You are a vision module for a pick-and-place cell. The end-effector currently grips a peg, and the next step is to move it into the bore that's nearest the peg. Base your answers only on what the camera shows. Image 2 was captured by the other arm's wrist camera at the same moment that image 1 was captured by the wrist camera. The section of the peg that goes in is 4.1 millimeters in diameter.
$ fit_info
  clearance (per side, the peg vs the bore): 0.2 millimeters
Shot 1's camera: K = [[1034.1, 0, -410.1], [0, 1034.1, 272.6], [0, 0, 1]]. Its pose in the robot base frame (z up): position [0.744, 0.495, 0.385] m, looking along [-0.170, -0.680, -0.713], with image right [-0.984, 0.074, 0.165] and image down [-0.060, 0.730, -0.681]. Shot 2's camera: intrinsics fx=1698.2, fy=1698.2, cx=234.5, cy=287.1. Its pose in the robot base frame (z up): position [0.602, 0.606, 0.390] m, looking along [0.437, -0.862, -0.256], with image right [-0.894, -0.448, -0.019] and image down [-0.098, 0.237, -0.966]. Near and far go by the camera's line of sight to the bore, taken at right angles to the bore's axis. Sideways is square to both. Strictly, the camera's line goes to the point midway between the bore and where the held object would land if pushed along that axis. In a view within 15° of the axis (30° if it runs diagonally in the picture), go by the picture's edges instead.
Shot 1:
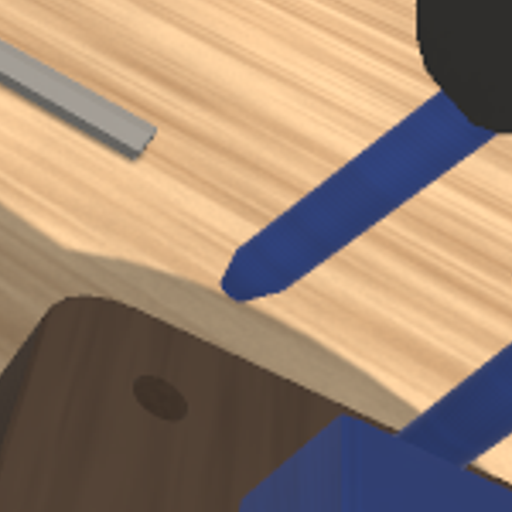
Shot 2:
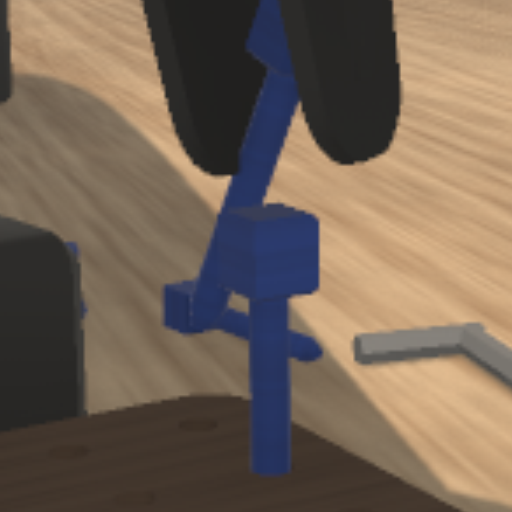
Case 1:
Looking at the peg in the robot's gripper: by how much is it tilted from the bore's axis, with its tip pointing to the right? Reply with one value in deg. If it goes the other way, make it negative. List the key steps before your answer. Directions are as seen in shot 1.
Tip at (230, 292)
10 mm back along its center line: (358, 195)
If it were straight, that would be at (323, 189)
The difference has a component of 30.4 px to the right
At about 17.27 px/mm, that's 30.4 / 17.27 = 1.8 mm
Its upper end leans asin(1.8 / 10) = 10° that way, so its tip points to the left
Answer: -10
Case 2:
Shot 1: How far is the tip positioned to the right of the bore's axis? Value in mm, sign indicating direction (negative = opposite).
-1.3
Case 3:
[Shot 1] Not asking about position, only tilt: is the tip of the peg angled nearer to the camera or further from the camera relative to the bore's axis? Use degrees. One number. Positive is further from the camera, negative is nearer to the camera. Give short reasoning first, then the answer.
If it were straight, the peg would be seen about 58° from end-on
It's seen about 76° from end-on
Its upper end leans 76 - 58 = 18° further from the camera, so its tip points nearer to the camera
Answer: -18
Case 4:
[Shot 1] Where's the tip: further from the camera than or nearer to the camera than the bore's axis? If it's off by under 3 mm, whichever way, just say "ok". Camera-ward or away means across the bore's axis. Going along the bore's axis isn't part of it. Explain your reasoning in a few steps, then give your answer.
Shot 1: tip at (230, 292), bore at (160, 397)
Shot 2: tip at (200, 327), bore at (197, 424)
Let g be the gap along the axis, d the offset away from shot 1's camera, and s the offset to the right in shot 1
s ≈ -1.3 mm
In shot 1 it looks 8.9 mm out along the axis: 0.79 g + 0.61 d + 0.01 s = 8.9
In shot 2 it looks 0.5 mm across the axis (right is positive): 0.99 d + 0.17 s = 0.5
Solving: g = 10.7 mm, d = 0.7 mm
Answer: ok
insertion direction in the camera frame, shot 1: [-0.16, 0.68, 0.71]
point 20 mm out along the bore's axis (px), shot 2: (193, 247)
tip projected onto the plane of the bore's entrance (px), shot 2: (202, 420)
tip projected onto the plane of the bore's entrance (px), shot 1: (148, 382)
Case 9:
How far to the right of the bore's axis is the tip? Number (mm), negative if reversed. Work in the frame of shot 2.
0.5
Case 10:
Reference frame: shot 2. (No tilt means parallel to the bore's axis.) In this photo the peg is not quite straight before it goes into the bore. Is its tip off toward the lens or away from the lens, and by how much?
Away from the lens, 7°
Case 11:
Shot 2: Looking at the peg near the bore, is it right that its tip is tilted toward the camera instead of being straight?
No
